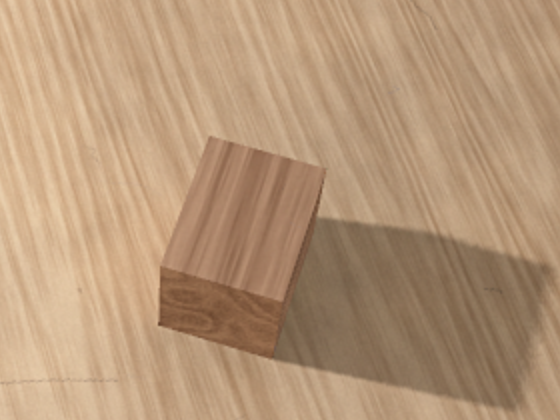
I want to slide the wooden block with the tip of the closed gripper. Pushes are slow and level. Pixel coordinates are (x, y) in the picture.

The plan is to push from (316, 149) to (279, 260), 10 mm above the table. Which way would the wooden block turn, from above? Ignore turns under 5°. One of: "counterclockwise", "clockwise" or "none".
clockwise
